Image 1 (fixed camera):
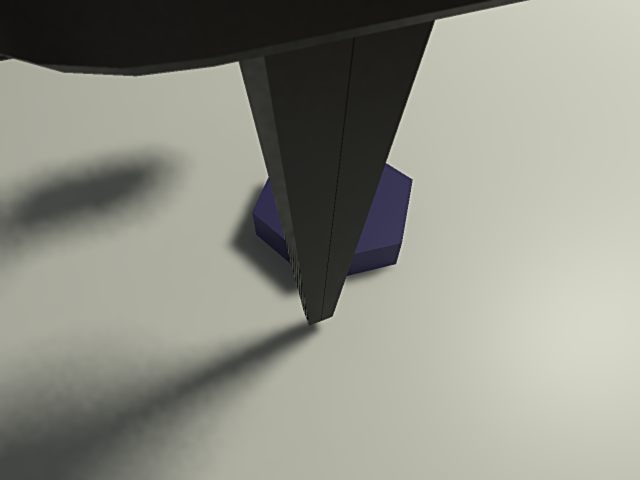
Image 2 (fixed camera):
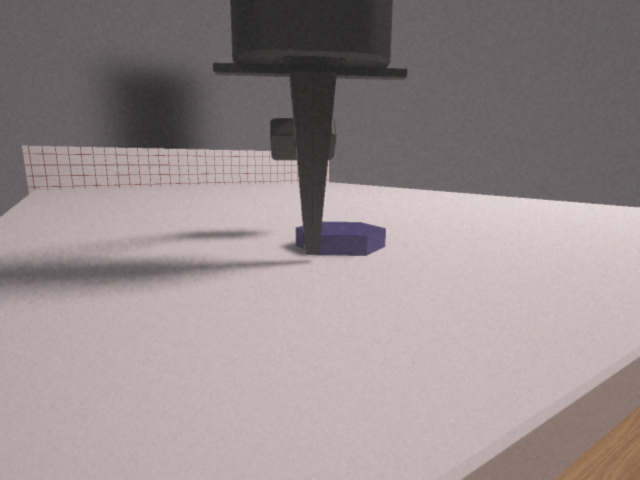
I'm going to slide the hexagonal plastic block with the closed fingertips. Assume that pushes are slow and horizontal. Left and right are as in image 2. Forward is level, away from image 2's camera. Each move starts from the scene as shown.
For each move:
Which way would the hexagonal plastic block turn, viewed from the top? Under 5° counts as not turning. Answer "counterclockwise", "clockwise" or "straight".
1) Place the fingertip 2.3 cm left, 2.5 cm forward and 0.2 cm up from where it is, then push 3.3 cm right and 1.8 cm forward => straight
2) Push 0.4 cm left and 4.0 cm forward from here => clockwise
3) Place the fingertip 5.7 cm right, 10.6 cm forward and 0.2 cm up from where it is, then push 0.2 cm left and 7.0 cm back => clockwise
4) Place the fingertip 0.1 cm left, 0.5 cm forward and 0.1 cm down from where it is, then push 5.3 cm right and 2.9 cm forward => counterclockwise
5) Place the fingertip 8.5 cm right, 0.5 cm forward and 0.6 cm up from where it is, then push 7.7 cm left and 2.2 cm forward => clockwise
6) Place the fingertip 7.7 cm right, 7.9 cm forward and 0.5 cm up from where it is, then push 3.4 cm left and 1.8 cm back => straight
